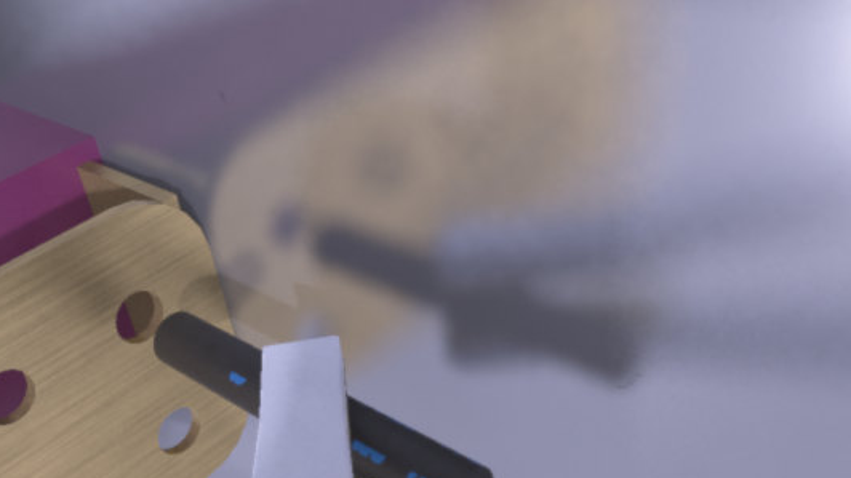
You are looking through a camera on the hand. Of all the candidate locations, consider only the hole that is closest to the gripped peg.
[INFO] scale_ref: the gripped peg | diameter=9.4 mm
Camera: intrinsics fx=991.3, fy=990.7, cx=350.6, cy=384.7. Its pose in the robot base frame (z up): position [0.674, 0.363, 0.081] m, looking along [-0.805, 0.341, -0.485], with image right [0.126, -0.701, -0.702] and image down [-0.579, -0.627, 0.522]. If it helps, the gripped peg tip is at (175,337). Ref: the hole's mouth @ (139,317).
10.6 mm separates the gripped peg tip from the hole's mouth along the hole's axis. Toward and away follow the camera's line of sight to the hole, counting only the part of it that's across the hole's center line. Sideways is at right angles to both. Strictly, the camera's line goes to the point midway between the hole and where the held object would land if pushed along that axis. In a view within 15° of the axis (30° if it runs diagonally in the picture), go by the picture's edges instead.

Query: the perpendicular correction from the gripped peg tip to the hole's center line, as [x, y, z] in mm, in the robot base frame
[0.0, 0.0, 0.0]

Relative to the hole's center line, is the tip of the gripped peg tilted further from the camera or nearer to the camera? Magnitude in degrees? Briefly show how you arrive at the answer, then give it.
Tip at (175,337)
50 mm back along its center line: (392,457)
If it were straight, that would be at (392,457)
The difference has a component of 0.0 px further from the camera
At about 4.25 px/mm, that's 0.0 / 4.25 = 0.0 mm
Its rear end leans asin(0.0 / 50) = 0° that way
Answer: 0°

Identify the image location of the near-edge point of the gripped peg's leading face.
(158,327)

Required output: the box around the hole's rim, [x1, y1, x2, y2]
[115, 290, 163, 343]

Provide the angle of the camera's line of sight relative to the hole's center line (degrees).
39°

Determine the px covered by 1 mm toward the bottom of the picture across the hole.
5.8

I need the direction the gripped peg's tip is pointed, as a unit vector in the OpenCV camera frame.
[-0.69, -0.35, 0.63]
